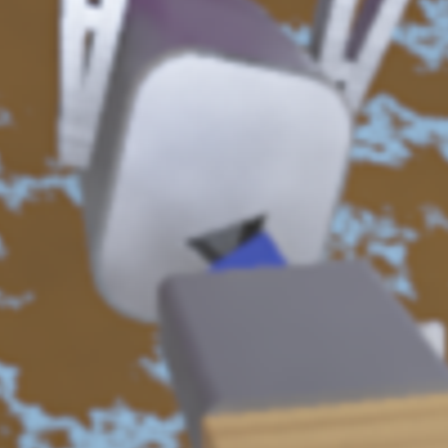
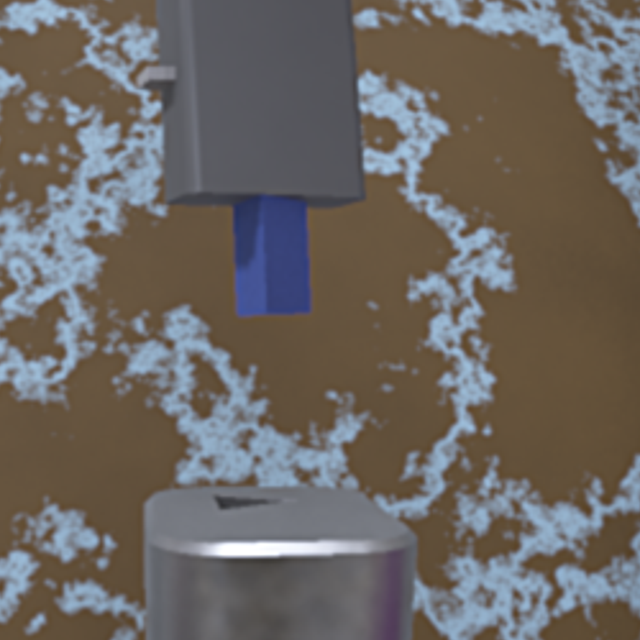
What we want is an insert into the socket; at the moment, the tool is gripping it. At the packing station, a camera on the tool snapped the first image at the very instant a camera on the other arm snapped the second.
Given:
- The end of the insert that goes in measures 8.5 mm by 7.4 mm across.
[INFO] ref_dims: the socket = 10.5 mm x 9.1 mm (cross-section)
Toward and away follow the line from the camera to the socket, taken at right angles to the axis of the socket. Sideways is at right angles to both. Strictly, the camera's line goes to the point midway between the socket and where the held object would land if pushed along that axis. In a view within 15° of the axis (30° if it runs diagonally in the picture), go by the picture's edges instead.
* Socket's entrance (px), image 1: (231, 251)
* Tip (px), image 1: (244, 269)
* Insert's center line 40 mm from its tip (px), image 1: (327, 423)
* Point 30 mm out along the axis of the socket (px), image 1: (270, 340)
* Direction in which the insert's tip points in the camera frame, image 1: [-0.13, -0.22, 0.97]
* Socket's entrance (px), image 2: (243, 500)
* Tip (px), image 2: (271, 314)
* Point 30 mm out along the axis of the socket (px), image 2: (242, 244)
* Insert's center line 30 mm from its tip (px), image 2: (258, 54)
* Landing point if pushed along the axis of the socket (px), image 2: (270, 507)
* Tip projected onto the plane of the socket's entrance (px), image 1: (218, 212)

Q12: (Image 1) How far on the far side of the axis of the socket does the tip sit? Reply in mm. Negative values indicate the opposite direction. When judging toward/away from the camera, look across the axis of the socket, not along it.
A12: -5.2

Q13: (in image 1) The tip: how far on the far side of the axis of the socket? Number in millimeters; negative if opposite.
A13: -5.2

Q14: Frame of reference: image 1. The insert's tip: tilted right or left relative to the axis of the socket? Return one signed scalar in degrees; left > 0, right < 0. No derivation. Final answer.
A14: +1

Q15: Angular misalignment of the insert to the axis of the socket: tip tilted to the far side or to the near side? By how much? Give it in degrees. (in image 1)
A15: Near side, 1 degree

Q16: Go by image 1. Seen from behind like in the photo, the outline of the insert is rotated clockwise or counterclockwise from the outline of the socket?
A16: counterclockwise

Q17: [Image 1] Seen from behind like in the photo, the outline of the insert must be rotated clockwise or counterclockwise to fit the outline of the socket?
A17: clockwise

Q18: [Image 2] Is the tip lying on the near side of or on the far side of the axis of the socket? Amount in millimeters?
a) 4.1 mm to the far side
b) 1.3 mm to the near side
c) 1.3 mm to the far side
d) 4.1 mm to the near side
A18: d

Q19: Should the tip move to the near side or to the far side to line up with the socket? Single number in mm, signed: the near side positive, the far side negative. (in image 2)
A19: -4.1
